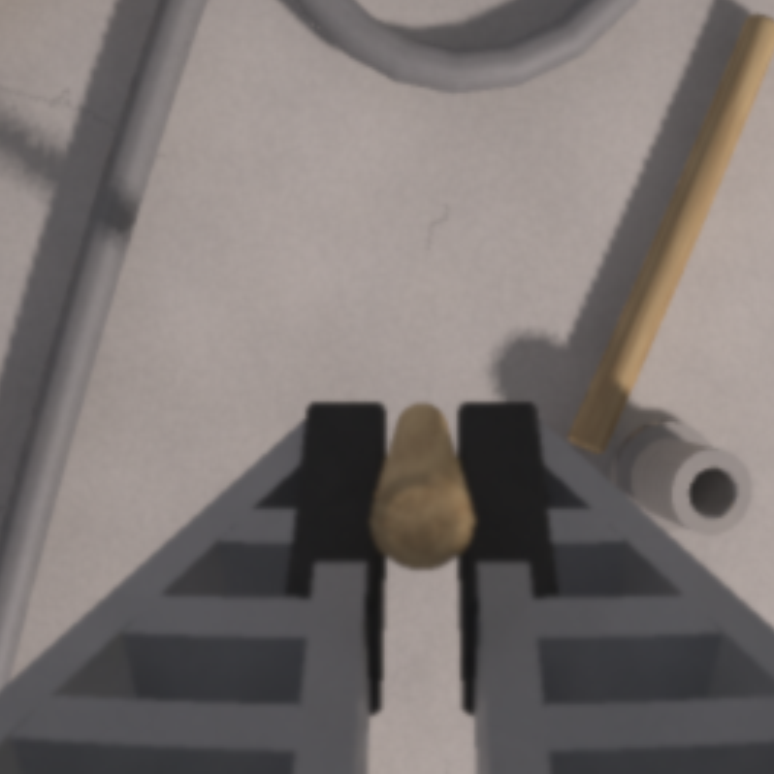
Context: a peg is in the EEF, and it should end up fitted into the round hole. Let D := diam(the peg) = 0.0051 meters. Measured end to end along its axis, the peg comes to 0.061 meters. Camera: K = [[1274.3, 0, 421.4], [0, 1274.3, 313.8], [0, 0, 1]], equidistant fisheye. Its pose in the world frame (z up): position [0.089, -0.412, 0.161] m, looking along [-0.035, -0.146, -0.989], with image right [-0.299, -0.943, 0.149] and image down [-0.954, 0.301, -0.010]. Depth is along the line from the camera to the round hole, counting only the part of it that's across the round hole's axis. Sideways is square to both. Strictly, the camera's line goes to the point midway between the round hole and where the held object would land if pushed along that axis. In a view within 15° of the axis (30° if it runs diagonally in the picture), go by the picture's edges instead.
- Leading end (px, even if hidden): (421, 428)
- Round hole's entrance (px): (712, 492)
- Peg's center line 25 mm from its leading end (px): (421, 453)
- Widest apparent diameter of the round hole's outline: 50 px
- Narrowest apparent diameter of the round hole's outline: 46 px
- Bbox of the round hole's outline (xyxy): [689, 467, 735, 517]
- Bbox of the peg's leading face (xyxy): [402, 409, 440, 447]
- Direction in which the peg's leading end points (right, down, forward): [0.00, 0.01, 1.00]
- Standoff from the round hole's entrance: 14.1 mm
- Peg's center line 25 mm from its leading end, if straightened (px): (469, 453)
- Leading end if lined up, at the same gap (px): (761, 508)
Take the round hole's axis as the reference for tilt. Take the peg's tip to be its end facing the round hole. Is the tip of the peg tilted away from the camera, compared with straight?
Yes
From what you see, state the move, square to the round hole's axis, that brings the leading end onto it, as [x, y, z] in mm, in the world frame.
[-19.6, -31.5, 0.0]
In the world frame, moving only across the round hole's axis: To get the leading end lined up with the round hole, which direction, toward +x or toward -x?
-x
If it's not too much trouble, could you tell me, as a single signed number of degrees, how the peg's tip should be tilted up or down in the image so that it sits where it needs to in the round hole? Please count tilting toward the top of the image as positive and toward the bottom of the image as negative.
-3°
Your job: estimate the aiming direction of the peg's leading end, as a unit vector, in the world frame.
[-0.05, -0.14, -0.99]
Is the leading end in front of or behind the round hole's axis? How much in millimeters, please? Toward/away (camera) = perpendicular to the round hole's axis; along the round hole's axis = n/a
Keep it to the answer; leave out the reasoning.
36.9 mm in front
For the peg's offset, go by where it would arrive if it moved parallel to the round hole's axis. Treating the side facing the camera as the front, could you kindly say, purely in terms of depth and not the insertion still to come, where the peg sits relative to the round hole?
In front of it
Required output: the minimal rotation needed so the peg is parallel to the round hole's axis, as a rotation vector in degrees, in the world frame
[8, -3, 0]
